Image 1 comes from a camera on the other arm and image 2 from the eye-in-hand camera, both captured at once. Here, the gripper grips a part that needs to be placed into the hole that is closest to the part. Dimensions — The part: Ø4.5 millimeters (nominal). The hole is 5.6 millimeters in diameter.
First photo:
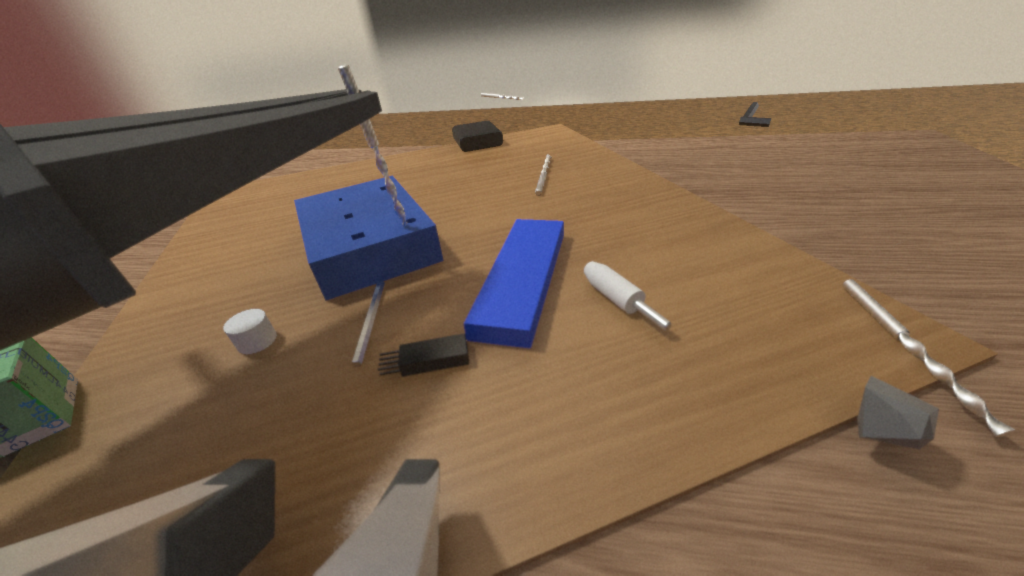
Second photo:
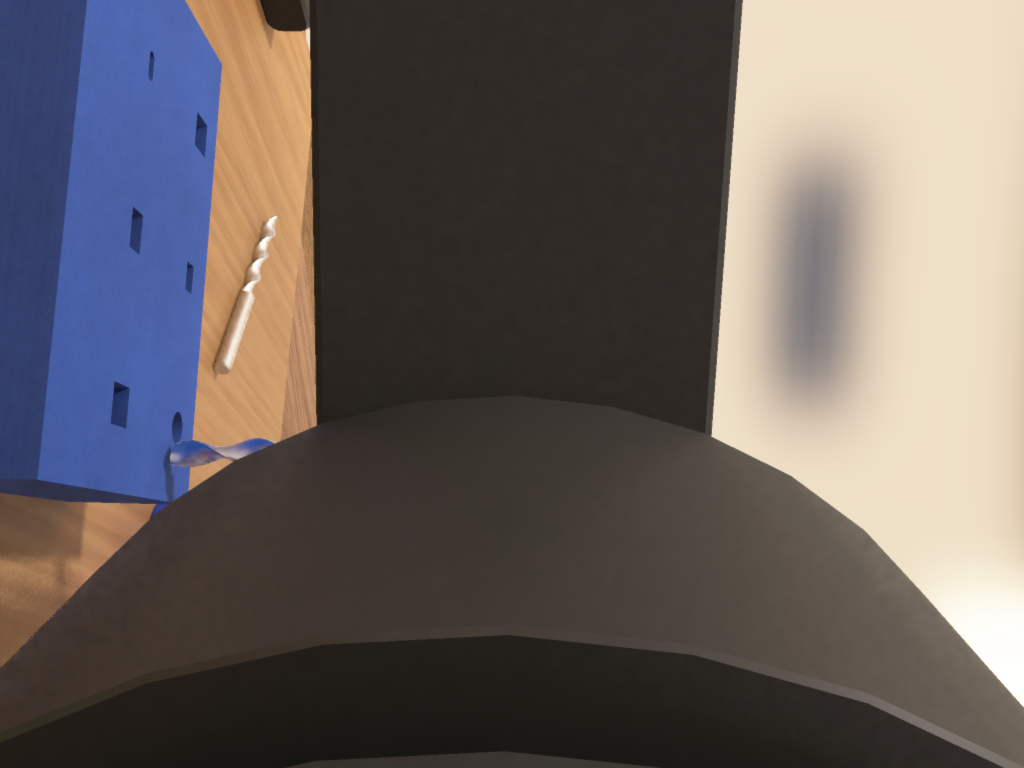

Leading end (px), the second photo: (173, 454)

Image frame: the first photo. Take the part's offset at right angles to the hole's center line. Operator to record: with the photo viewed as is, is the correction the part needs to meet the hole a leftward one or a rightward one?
Rightward

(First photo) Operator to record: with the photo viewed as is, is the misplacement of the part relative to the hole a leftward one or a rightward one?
Leftward
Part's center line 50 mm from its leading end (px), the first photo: (364, 120)
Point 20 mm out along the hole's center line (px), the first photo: (401, 183)
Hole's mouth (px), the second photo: (177, 427)
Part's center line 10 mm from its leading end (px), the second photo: (231, 452)

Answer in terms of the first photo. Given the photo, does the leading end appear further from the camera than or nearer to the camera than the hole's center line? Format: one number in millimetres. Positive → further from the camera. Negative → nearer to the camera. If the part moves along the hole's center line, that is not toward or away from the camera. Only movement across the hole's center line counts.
-6

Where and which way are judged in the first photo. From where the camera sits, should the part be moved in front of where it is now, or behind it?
behind
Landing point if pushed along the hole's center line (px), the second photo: (166, 453)
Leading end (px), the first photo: (404, 224)
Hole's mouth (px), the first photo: (410, 220)

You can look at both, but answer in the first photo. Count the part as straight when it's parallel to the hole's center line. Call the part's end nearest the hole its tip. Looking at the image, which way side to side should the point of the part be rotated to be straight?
Left

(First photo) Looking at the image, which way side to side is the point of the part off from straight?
Right
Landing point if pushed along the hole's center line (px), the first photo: (405, 226)
